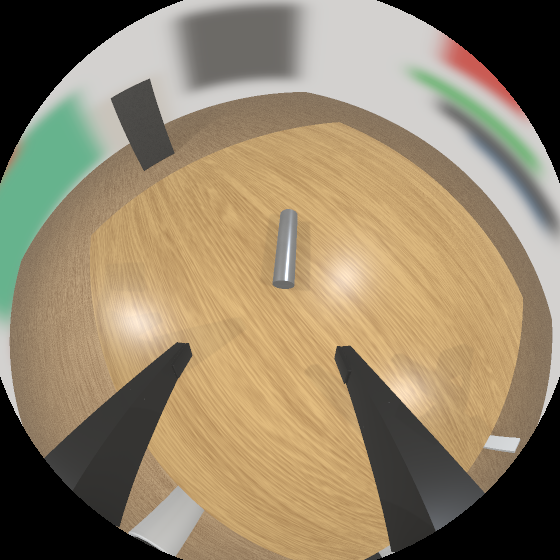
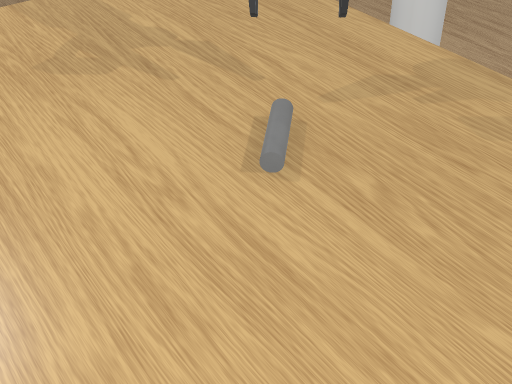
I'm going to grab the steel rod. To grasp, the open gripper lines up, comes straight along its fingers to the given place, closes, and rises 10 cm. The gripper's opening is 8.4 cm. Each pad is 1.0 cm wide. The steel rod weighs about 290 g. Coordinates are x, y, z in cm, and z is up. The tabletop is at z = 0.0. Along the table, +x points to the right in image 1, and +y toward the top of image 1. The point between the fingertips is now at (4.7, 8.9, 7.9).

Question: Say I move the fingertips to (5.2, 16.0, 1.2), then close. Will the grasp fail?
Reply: Yes.
